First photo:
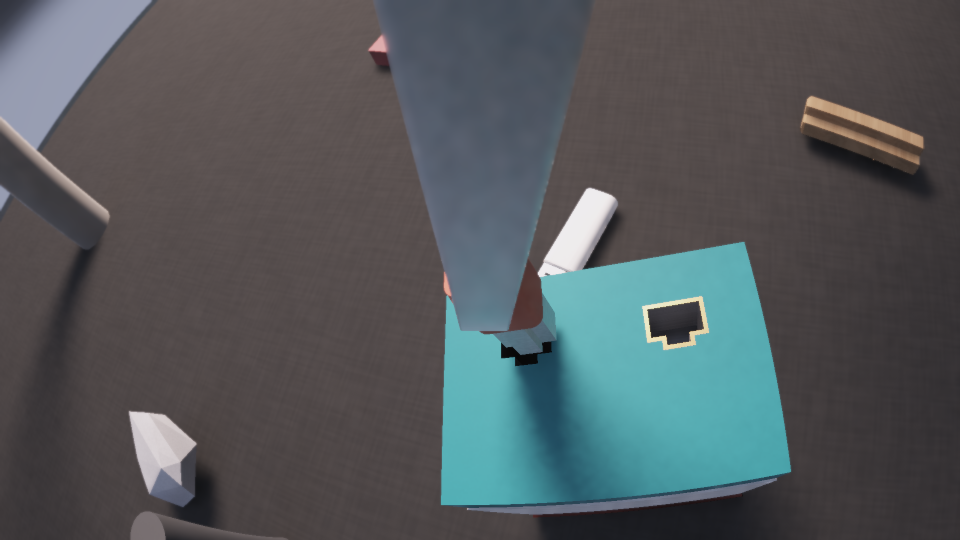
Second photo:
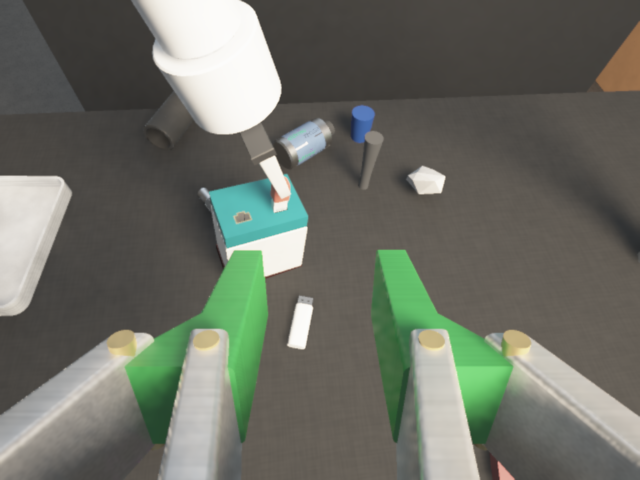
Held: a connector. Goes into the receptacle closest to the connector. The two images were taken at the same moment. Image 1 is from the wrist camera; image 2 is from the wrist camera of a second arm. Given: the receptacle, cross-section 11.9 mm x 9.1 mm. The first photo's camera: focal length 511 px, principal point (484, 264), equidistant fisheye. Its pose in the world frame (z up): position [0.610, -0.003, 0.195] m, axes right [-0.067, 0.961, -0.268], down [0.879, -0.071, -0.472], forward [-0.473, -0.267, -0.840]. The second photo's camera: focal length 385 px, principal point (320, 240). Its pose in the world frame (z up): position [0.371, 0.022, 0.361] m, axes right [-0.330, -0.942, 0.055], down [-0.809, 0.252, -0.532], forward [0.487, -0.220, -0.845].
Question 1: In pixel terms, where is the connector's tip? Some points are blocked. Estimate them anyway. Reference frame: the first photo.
(530, 330)
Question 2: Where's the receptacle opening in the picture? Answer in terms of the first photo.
(525, 341)
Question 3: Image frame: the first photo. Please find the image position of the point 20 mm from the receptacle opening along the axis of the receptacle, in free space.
(498, 307)
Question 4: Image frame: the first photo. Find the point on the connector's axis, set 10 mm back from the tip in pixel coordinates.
(517, 313)
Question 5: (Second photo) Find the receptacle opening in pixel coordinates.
(280, 208)
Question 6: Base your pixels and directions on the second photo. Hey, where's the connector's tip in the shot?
(278, 208)
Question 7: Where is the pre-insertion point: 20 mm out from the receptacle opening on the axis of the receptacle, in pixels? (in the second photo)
(281, 193)
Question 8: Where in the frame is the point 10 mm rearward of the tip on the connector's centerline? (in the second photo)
(279, 200)
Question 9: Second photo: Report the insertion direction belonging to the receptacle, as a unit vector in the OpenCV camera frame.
[-0.12, 0.55, 0.82]
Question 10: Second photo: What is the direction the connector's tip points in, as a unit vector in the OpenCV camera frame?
[-0.14, 0.56, 0.82]
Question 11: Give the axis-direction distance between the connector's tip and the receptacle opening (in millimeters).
2.6 mm
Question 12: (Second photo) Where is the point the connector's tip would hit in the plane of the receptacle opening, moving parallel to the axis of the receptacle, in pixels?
(278, 210)
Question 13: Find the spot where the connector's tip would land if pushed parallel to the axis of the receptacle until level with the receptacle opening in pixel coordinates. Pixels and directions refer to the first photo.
(533, 334)
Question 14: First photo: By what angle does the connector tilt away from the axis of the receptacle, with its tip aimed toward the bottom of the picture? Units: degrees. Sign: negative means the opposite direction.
0
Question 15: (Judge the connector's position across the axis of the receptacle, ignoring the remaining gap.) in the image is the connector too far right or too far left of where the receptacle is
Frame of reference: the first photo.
too far right
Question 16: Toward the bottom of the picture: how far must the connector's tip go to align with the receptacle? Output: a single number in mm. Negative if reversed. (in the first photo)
1.4
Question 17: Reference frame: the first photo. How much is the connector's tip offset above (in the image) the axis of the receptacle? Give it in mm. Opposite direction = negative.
1.4
